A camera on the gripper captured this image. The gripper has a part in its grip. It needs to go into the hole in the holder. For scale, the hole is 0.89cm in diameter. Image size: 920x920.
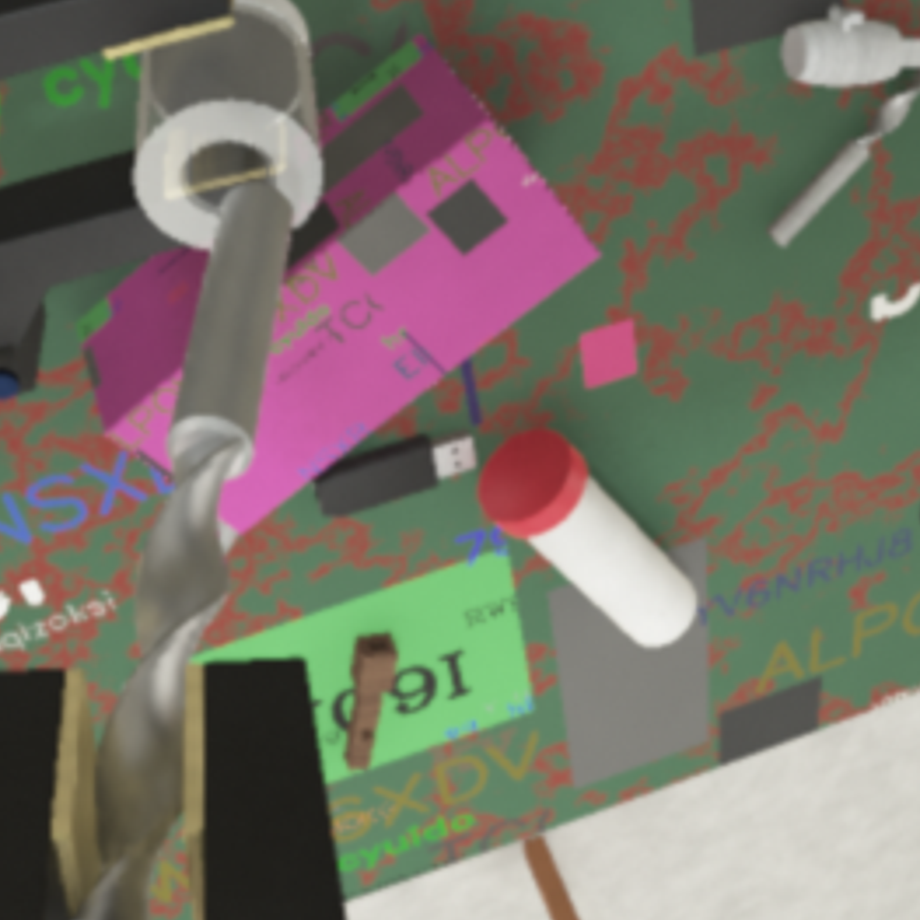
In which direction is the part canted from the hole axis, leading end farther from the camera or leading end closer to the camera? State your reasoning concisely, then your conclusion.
Leading end at (258, 208)
50 mm back along its center line: (187, 562)
If it were straight, that would be at (277, 591)
The difference has a component of 27.1 px closer to the camera
At about 8.39 px/mm, that's 27.1 / 8.39 = 3.2 mm
Its tail end leans asin(3.2 / 50) = 4° that way, so its leading end points farther from the camera
Final answer: Farther
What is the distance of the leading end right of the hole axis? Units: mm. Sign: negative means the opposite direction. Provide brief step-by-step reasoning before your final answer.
Leading end at (258, 208), hole at (228, 178)
Gap along the axis ≈ 11.4 mm
Pushed straight in, it lands at (255, 146)
Its miss has a component of 27.9 px right
Scale that way ≈ 9.44 px/mm
Offset = 27.9 / 9.44 = 3.0 mm
Final answer: +3.0
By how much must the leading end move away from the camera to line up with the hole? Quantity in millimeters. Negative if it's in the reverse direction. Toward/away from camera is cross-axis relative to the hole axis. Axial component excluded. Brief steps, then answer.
Leading end at (258, 208), hole at (228, 178)
Gap along the axis ≈ 11.4 mm
Pushed straight in, it lands at (255, 146)
Its miss has a component of 30.9 px closer to the camera
Scale that way ≈ 7.61 px/mm
Offset = 30.9 / 7.61 = 4.1 mm
Final answer: +4.1
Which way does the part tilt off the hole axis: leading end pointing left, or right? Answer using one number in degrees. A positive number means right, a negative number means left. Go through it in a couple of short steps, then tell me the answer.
Leading end at (258, 208)
50 mm back along its center line: (187, 562)
If it were straight, that would be at (277, 591)
The difference has a component of 88.3 px left
At about 13.01 px/mm, that's 88.3 / 13.01 = 6.8 mm
Its tail end leans asin(6.8 / 50) = 8° that way, so its leading end points right
Final answer: +8
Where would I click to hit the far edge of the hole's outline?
(229, 211)
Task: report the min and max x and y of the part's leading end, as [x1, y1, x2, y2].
[229, 184, 287, 232]
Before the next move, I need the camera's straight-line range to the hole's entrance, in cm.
16.8 cm
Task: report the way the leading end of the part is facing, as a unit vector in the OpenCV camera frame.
[0.10, -0.79, 0.61]
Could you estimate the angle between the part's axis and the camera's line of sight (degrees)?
33
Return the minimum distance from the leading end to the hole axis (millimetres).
5.0
